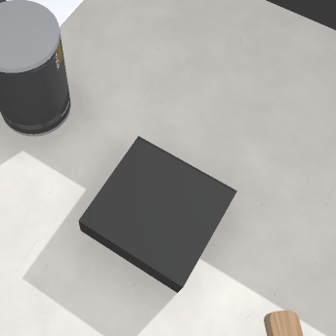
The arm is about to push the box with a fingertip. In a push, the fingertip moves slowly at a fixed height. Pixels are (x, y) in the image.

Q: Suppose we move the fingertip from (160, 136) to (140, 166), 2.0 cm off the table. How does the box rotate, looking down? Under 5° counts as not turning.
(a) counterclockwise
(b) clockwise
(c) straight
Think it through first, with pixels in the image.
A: In the image, it goes mostly down.
The center of mass is at (157, 211).
The push's line passes left of the center of mass.
Pushing down, left of the center of mass, turns it counterclockwise.
Answer: a
